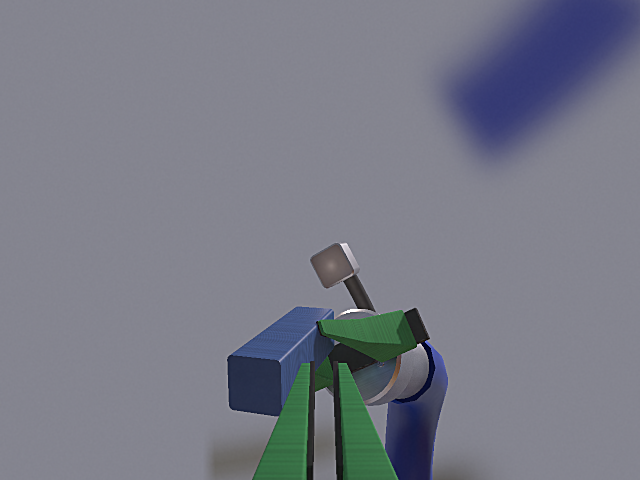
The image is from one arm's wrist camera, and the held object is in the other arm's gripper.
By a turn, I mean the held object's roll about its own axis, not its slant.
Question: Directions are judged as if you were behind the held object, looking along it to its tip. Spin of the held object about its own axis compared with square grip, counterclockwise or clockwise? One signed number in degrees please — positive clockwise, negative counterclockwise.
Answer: -29
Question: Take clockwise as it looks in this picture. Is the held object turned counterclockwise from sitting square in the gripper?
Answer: No
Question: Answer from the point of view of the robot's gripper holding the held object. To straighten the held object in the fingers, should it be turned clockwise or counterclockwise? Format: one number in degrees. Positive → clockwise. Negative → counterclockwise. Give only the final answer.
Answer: +29
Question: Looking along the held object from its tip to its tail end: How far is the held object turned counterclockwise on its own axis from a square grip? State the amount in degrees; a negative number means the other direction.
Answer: -29
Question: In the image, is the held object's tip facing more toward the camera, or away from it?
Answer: Toward
